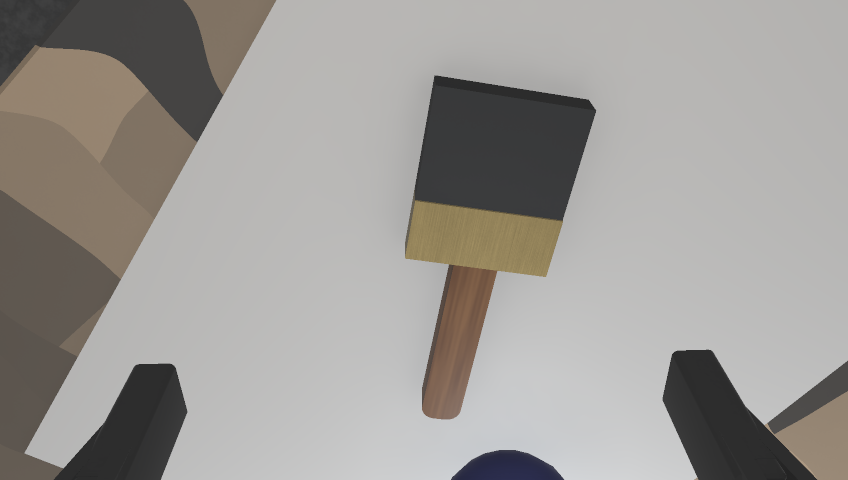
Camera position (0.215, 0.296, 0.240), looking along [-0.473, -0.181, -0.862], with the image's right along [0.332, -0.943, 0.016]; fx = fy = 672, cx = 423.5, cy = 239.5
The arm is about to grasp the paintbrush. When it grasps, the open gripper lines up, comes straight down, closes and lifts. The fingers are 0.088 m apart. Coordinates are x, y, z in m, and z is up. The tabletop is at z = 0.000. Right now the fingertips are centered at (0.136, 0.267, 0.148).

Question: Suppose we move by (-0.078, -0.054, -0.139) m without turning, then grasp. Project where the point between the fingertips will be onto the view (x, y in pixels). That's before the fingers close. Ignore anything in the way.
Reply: (477, 319)

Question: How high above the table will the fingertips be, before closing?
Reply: 0.008 m

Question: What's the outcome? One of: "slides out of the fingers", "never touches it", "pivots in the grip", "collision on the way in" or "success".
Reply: success
